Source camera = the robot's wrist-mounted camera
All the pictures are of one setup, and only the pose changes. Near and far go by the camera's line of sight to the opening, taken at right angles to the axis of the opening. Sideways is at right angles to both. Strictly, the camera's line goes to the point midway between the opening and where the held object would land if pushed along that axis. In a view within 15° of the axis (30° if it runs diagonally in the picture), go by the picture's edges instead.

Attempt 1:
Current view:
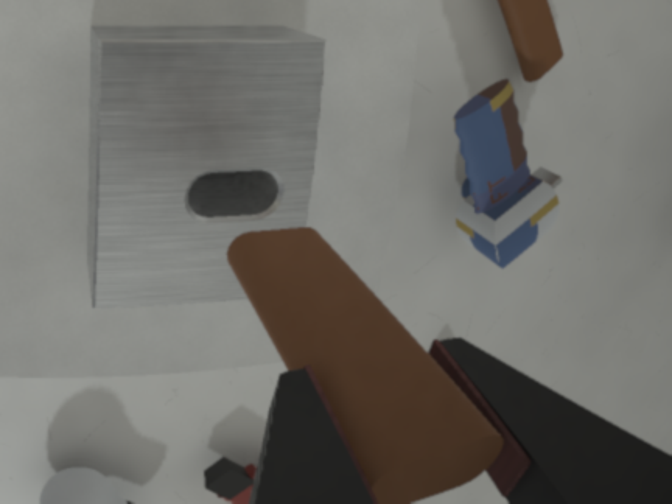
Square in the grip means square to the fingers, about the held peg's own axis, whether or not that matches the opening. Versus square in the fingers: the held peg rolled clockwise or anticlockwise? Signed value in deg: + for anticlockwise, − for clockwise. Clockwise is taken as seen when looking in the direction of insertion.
0
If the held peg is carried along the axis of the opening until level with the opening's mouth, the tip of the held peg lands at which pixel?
[235, 195]

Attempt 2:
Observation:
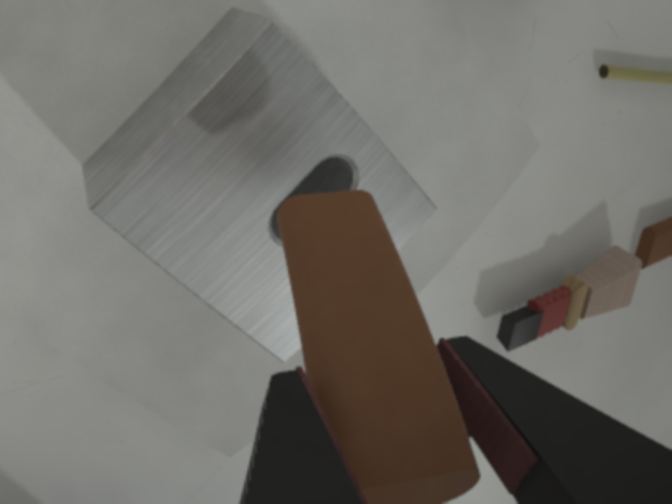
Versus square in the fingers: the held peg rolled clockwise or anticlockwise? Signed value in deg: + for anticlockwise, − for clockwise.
8
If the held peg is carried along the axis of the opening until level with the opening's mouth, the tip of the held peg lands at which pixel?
[298, 184]

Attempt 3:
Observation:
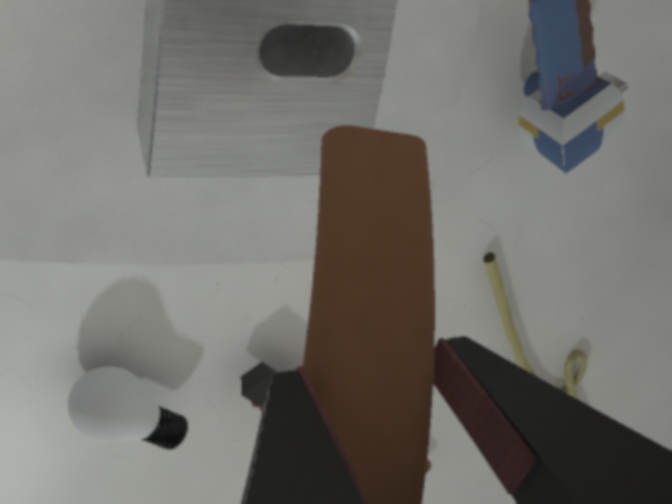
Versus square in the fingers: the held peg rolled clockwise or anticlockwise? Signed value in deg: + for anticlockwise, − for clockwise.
5
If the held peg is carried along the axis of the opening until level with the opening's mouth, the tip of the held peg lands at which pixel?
[318, 87]

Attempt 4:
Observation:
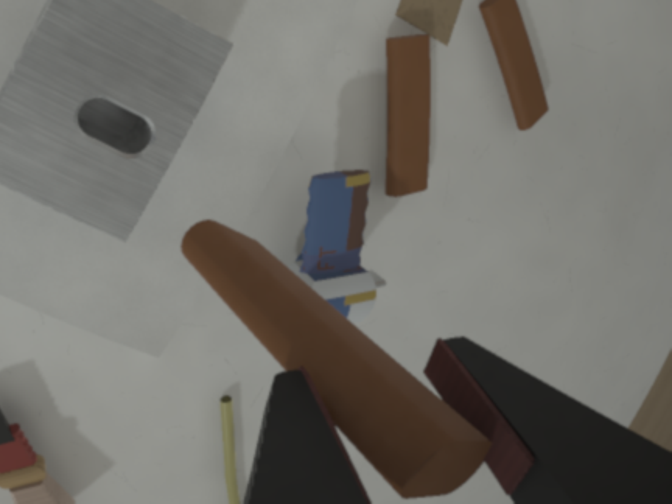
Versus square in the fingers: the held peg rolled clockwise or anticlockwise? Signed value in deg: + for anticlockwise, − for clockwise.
-32
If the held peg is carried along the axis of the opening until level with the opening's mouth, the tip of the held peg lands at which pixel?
[154, 161]

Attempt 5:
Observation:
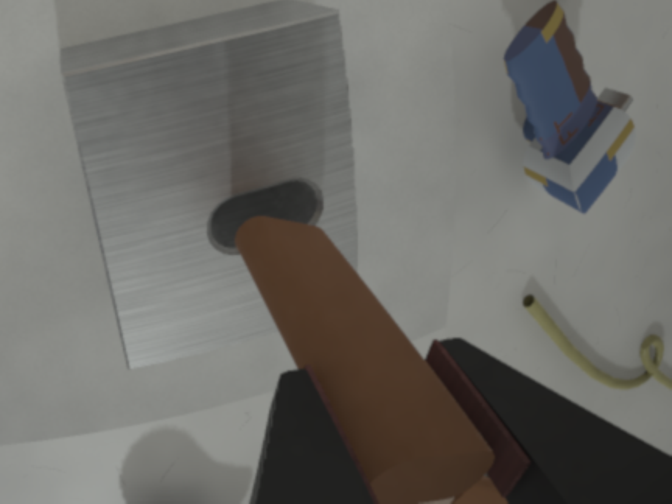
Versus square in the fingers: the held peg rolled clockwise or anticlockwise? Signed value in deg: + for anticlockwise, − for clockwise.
-15
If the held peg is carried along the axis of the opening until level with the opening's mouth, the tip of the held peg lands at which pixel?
[276, 233]

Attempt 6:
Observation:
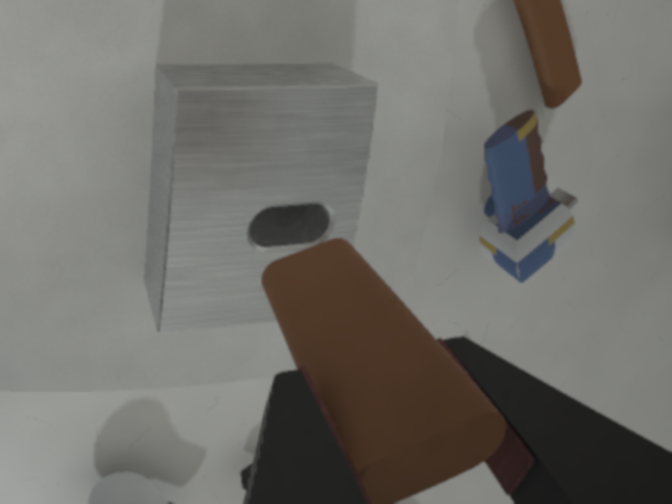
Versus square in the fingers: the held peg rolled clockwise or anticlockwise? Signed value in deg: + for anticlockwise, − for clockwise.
19
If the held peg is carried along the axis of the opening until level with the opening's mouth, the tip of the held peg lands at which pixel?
[258, 203]

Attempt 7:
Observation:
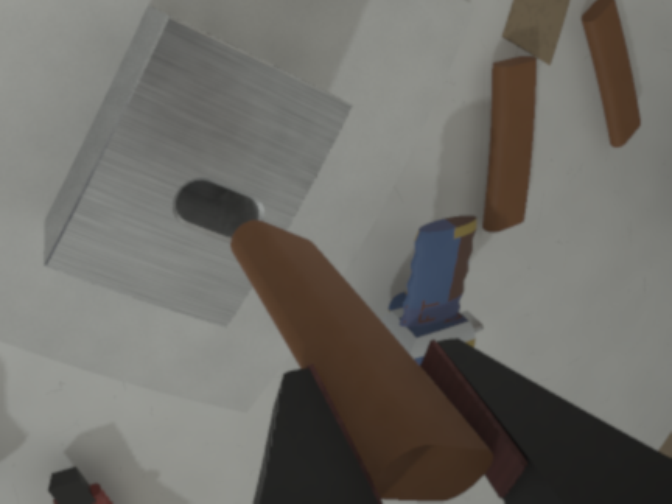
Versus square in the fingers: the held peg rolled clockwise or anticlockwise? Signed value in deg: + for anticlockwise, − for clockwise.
-25
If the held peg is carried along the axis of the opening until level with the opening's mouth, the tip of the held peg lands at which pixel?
[231, 191]

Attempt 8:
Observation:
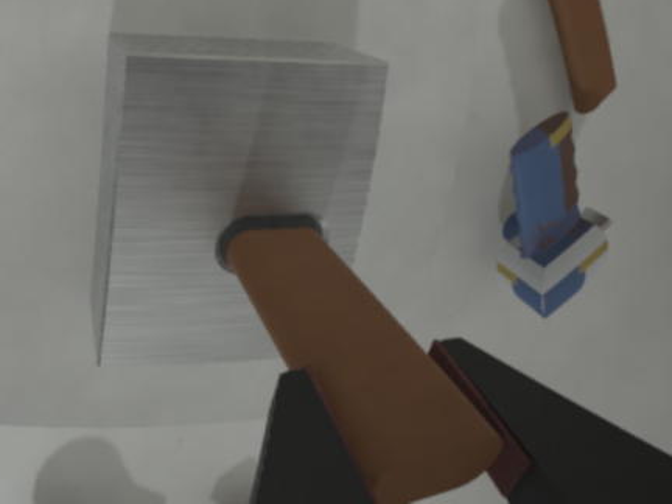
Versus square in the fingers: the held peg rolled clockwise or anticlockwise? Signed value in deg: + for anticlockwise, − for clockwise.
-2
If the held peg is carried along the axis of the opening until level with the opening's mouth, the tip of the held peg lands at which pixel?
[271, 243]
